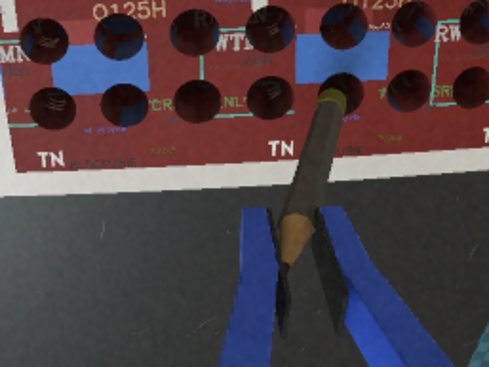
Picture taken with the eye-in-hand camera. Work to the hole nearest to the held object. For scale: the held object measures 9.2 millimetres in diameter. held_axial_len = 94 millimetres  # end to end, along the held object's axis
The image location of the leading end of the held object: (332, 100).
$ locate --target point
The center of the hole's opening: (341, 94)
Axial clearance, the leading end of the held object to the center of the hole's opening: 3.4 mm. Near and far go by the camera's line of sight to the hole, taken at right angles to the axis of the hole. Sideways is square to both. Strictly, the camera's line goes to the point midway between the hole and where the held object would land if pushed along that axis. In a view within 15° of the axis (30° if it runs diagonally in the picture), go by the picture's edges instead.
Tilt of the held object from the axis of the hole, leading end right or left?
right
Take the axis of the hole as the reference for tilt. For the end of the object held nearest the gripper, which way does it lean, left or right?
left
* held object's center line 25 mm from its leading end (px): (323, 135)
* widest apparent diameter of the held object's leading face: 22 px
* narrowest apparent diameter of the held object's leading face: 20 px
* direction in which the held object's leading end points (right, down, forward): [0.33, -0.40, 0.85]
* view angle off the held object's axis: 25°
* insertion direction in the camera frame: [0.02, -0.42, 0.91]
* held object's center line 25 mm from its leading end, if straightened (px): (350, 137)
